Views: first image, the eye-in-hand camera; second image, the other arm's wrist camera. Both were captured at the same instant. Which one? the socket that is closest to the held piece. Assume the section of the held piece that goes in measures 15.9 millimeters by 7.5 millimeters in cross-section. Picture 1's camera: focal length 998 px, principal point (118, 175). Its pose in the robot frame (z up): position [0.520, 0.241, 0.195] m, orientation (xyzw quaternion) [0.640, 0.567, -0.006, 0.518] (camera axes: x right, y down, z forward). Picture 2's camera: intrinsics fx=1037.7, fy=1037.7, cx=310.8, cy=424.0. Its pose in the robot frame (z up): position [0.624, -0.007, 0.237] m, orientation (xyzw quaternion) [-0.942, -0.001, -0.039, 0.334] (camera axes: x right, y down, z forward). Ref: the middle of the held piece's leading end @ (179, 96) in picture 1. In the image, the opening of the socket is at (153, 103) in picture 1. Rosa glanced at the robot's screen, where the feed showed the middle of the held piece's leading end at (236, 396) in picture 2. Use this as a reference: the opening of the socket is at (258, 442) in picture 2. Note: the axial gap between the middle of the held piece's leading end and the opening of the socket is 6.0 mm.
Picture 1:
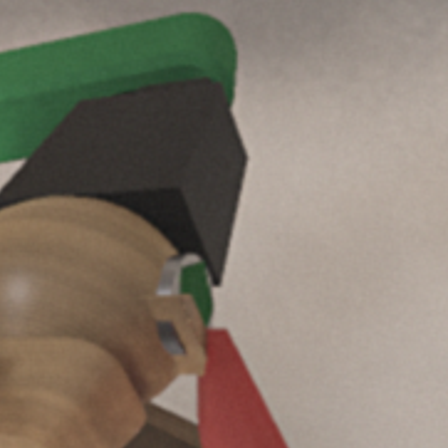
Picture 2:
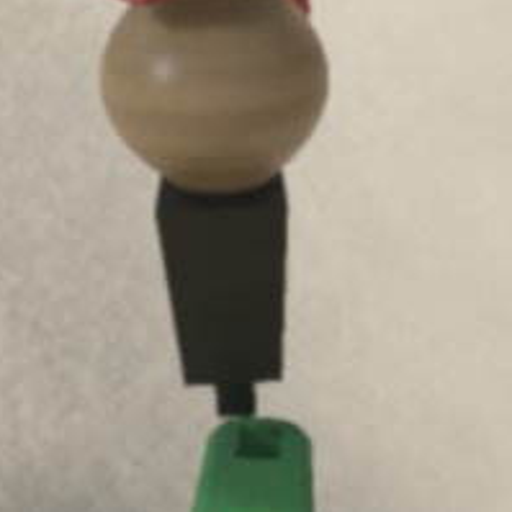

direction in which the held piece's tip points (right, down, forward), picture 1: [0.34, -0.62, 0.71]
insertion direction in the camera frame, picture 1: [0.14, -0.66, 0.74]
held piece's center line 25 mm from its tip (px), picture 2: (228, 270)
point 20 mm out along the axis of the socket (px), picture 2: (262, 335)
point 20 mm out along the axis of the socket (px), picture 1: (141, 168)
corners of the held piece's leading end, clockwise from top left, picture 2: (217, 378), (254, 376), (256, 416), (217, 418)
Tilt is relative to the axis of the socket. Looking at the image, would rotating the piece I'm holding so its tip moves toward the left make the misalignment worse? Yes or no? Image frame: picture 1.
No
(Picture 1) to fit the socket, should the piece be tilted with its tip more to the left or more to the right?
left
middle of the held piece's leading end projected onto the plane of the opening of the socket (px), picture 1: (182, 78)
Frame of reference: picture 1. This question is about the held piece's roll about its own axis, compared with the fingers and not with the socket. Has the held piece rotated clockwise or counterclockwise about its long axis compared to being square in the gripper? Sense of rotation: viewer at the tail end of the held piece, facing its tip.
counterclockwise
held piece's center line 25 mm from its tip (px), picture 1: (137, 177)
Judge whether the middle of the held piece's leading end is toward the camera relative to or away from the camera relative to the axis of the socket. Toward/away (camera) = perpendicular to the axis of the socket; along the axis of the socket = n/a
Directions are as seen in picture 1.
toward
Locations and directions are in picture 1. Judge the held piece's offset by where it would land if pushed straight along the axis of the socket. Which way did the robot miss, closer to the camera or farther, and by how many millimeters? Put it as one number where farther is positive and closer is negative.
-7.2 mm
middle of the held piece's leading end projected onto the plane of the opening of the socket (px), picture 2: (235, 427)
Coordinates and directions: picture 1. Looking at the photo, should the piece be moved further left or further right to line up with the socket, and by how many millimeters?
Further left, 4.9 mm
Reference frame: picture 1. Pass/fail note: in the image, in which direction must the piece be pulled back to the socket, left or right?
Left
